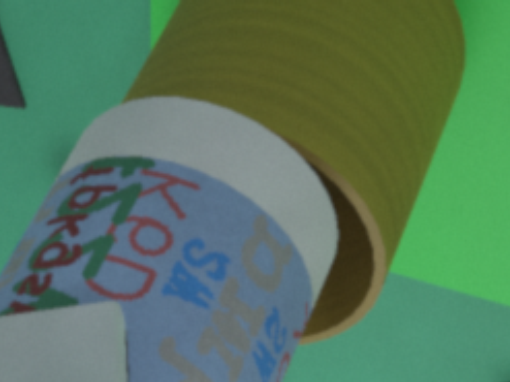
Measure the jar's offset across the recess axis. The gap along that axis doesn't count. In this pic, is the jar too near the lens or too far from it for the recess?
Too near
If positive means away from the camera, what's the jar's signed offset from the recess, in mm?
-17.5 mm
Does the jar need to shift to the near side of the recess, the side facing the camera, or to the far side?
far
